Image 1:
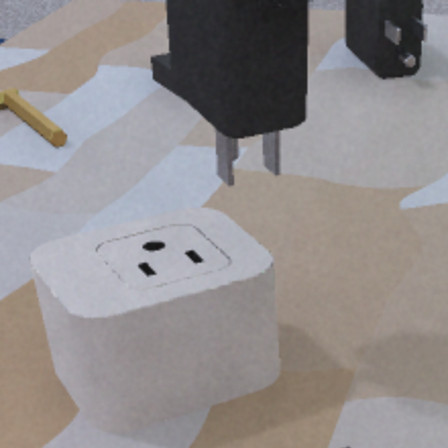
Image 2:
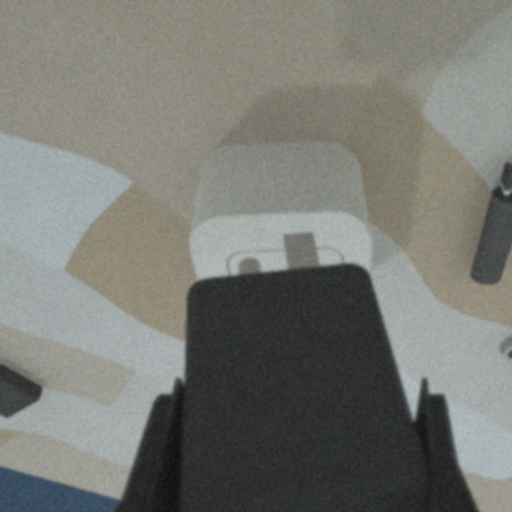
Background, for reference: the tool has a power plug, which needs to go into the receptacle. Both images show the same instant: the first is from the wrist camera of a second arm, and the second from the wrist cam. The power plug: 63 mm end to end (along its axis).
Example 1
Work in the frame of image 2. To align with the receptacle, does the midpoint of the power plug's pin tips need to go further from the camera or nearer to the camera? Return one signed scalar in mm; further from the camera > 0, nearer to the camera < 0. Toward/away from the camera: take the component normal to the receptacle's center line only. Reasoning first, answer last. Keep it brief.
Image 2: tip at (276, 262), receptacle at (288, 290)
Image 1: tip at (239, 167), receptacle at (162, 254)
Let g be the gap along the axis, d the offset away from image 2's camera, and s the offset to the right in image 2
s ≈ -2.9 mm
In image 2 it looks -6.1 mm out along the axis: 0.66 g + 0.75 d + 0.01 s = -6.1
In image 1 it looks 19.2 mm out along the axis: 0.9 g - 0.11 d - 0.42 s = 19.2
Solving: g = 17.1 mm, d = -23.2 mm
Answer: +23.2

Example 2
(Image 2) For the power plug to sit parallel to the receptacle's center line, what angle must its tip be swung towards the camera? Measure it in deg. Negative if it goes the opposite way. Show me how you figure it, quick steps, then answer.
If it were straight, the power plug would be seen about 38° from end-on
It's seen about 38° from end-on
Its rear end leans 38 - 38 = 0°
Answer: 0

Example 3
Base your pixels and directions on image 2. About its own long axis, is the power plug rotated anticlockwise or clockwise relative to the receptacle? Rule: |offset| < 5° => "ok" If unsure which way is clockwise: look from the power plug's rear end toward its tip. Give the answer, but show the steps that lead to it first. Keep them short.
Across its tip, its midline runs from (238, 265) to (314, 258)
Matched to the receptacle, that would run from (238, 265) to (314, 258)
So it's rolled about 0°
Answer: ok

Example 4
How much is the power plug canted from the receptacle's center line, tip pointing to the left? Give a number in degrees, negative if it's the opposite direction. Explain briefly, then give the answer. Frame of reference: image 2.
Tip at (276, 262)
50 mm back along its center line: (302, 456)
If it were straight, that would be at (274, 461)
The difference has a component of 27.5 px to the right
At about 6.28 px/mm, that's 27.5 / 6.28 = 4.4 mm
Its rear end leans asin(4.4 / 50) = 5° that way, so its tip points to the left
Answer: +5
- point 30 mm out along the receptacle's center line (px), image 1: (146, 136)
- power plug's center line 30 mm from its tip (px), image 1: (236, 44)
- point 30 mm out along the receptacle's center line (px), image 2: (289, 375)
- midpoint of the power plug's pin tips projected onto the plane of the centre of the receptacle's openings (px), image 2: (277, 215)
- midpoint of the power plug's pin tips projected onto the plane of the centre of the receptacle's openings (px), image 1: (244, 232)
